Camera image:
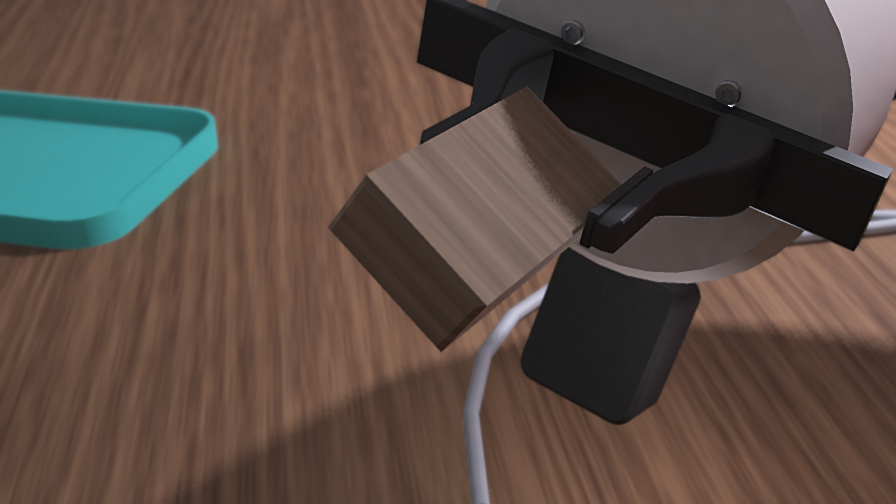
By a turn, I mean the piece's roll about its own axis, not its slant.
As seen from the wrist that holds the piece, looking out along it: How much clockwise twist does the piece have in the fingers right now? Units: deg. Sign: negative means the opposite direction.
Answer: -25
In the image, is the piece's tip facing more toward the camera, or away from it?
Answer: Toward
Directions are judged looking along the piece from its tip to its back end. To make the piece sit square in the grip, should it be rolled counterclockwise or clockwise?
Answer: Counterclockwise
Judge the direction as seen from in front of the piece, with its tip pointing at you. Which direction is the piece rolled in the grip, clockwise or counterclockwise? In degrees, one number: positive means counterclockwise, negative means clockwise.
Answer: -25
